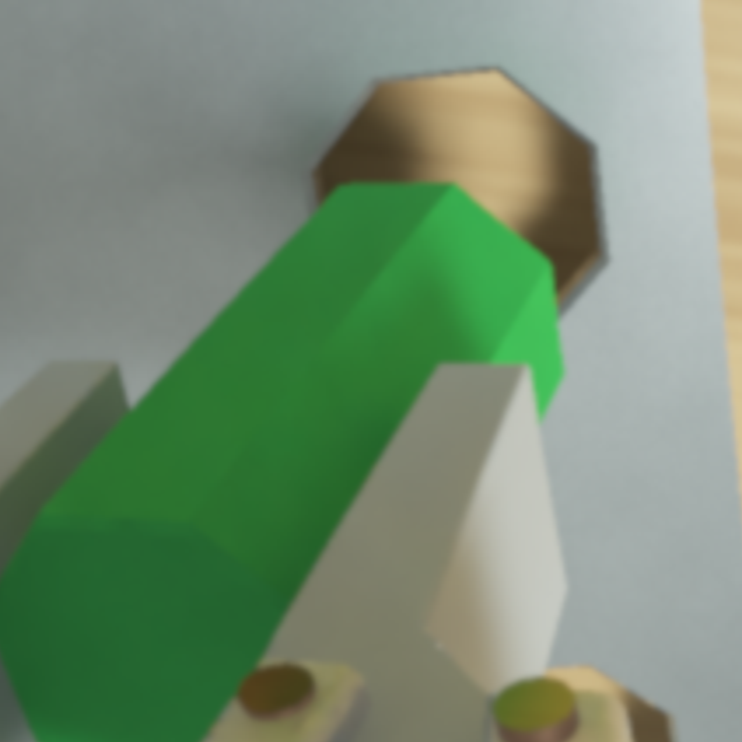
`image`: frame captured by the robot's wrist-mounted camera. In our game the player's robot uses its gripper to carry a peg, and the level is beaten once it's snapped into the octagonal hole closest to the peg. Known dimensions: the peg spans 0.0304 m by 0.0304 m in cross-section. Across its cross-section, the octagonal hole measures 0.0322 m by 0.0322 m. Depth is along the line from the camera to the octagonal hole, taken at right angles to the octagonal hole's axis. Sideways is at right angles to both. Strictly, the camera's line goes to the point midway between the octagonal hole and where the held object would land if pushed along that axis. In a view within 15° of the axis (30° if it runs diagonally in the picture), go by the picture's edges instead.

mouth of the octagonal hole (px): (455, 217)
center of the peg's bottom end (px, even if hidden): (422, 316)
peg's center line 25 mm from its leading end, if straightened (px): (386, 434)
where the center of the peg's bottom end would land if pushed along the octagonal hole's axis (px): (440, 260)

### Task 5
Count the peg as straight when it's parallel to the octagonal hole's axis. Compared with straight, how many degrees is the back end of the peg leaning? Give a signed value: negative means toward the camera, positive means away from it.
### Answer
+5°

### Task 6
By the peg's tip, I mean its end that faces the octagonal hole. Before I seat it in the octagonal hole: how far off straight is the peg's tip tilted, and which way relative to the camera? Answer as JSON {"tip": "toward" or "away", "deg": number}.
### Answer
{"tip": "toward", "deg": 5}

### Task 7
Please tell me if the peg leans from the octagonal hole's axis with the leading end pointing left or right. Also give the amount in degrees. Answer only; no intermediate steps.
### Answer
right, 10 deg

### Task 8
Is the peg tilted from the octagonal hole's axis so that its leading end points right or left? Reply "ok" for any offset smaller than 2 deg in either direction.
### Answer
right

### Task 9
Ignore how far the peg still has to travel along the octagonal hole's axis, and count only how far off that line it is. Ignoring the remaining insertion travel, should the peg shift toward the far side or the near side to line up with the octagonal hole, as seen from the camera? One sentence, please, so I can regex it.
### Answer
It should shift toward the near side.

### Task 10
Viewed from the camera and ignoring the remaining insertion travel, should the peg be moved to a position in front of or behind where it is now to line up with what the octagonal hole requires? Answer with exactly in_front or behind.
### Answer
in_front

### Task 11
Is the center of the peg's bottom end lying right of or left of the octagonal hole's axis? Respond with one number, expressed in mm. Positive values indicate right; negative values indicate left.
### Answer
-0.1
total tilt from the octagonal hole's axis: 11 deg
